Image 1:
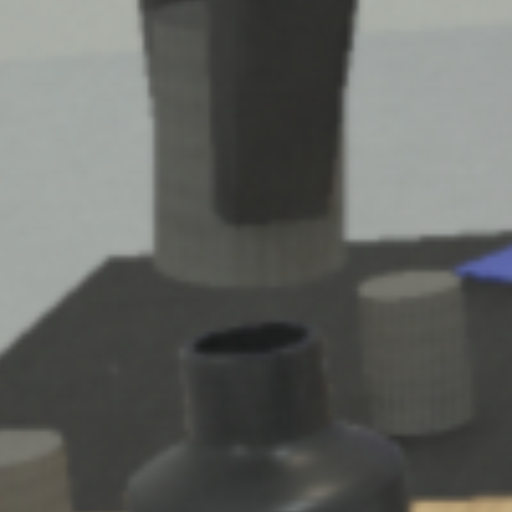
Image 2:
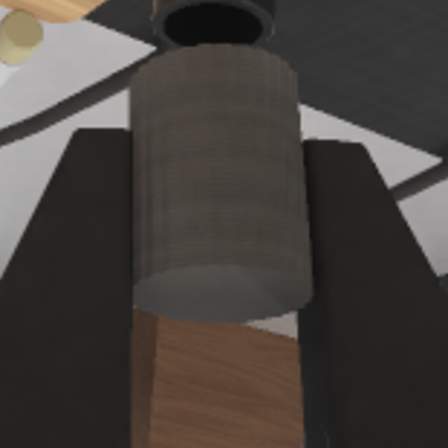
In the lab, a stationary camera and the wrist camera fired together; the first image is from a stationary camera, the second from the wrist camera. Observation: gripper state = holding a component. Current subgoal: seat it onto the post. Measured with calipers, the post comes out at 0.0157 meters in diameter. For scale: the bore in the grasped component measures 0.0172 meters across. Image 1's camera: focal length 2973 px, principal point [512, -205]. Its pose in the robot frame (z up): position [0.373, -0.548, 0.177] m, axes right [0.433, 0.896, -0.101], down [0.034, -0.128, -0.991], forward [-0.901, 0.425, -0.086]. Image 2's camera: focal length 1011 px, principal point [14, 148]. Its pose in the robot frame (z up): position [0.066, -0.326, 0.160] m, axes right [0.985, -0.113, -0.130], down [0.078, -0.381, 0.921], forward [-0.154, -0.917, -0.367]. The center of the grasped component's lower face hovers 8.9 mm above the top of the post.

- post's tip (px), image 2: [212, 28]
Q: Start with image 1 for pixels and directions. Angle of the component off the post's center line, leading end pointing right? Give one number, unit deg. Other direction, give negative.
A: -5
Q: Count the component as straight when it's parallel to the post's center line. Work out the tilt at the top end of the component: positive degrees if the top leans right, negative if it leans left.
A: +5°
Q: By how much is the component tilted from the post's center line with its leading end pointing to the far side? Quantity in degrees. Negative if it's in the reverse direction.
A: 3
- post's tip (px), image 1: [251, 339]
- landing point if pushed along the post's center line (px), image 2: [215, 25]
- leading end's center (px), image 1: [251, 259]
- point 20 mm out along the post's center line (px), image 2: [202, 172]
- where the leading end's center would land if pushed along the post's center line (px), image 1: [259, 338]
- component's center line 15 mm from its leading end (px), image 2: [215, 197]
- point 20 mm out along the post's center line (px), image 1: [231, 160]
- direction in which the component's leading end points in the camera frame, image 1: [0.00, 0.99, 0.13]
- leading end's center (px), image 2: [211, 87]
